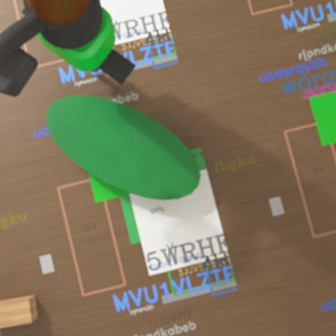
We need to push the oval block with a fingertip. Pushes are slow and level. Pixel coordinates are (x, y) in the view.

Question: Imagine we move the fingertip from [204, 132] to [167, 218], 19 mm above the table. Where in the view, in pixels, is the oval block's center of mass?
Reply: [123, 148]

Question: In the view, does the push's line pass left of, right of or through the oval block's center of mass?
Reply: Right of it

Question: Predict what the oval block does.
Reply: It slides, and turns clockwise by about 30° (seen from above).
